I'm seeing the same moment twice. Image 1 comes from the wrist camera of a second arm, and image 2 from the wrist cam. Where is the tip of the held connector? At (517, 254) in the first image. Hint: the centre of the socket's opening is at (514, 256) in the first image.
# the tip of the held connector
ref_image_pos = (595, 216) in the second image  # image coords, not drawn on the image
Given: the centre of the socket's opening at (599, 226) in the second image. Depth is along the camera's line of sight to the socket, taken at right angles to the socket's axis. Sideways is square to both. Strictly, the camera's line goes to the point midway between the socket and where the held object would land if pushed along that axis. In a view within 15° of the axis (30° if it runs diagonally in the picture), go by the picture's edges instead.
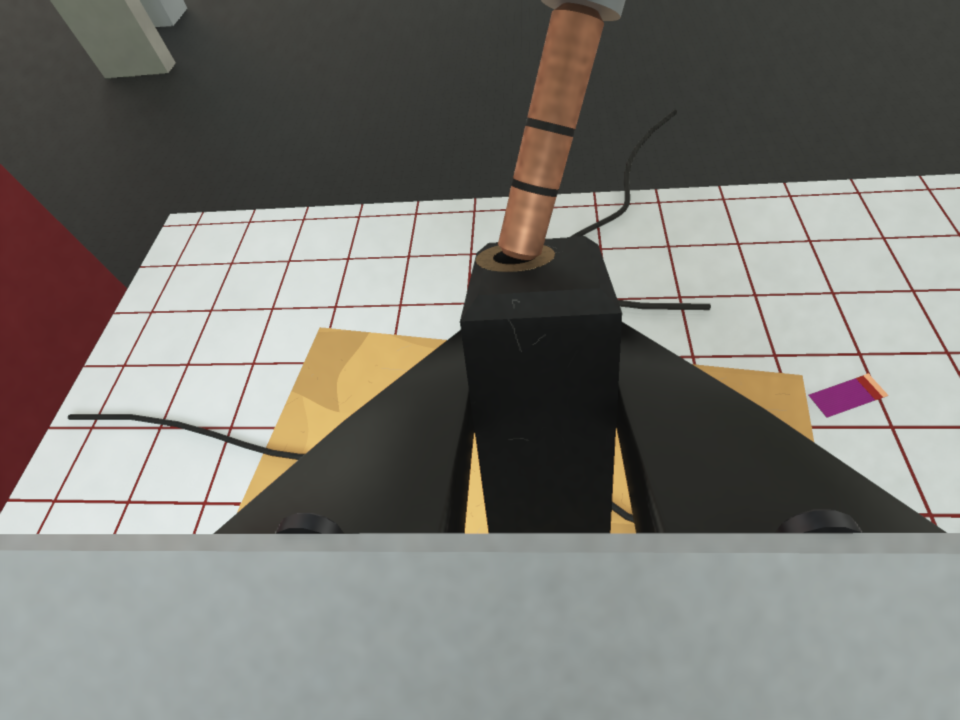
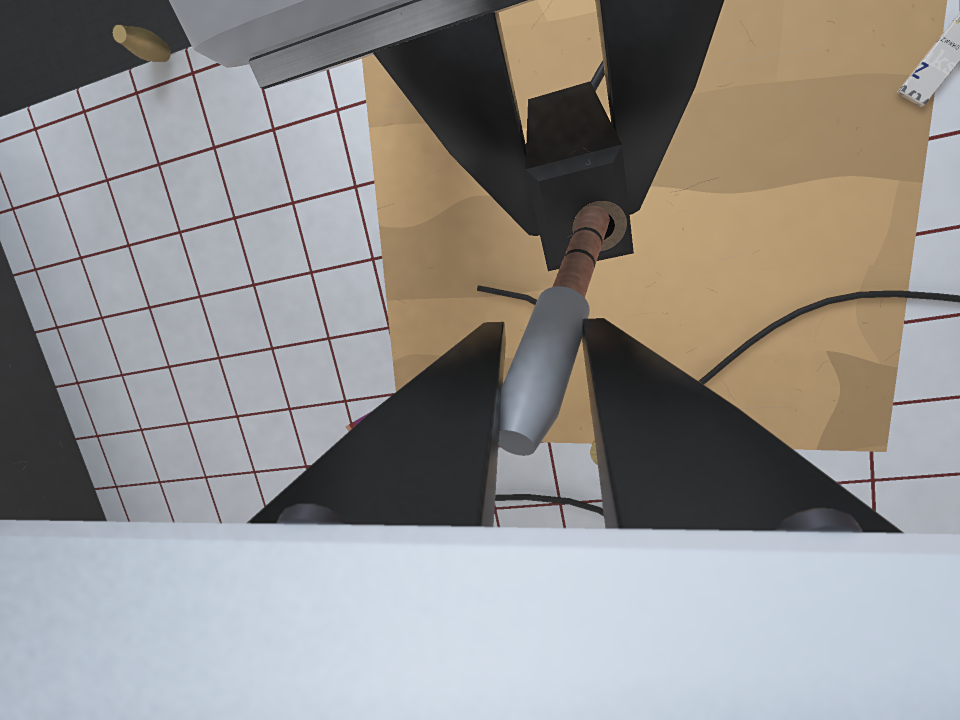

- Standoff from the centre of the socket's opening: 1.4 mm
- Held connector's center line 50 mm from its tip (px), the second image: (533, 390)
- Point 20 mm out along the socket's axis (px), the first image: (505, 109)

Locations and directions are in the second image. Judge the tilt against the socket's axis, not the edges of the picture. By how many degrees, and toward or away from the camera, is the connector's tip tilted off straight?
5.6 degrees, toward the camera.

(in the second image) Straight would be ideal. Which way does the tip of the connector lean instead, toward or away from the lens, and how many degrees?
Toward the lens, 5.6°

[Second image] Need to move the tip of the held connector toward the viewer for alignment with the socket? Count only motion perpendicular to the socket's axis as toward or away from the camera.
No

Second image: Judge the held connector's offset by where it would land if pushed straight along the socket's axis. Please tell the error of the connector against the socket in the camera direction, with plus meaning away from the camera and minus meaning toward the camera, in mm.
-3.2 mm
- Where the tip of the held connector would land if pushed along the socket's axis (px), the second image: (594, 214)
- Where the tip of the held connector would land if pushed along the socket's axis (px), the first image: (518, 263)
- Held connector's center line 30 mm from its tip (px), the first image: (580, 8)

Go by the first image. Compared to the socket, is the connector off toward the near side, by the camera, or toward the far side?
Toward the near side, 3.2 mm.

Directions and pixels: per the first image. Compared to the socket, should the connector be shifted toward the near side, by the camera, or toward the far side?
Toward the far side, 3.2 mm.

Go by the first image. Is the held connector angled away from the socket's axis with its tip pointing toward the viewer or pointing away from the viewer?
Toward
